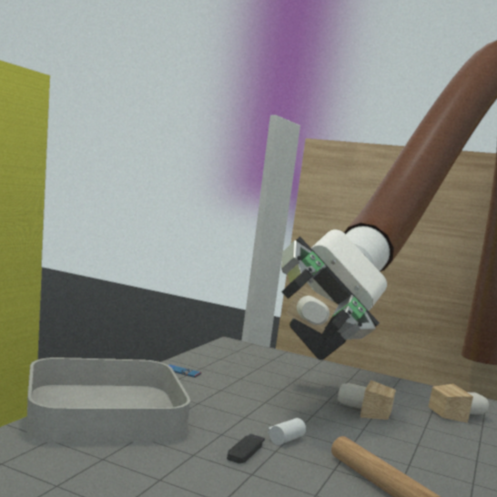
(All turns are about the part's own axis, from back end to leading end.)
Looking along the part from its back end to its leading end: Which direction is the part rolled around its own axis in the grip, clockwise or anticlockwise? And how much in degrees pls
Clockwise, 19°
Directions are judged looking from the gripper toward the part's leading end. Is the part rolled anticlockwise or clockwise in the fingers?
Clockwise
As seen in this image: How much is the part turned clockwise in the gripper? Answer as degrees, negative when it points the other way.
-19
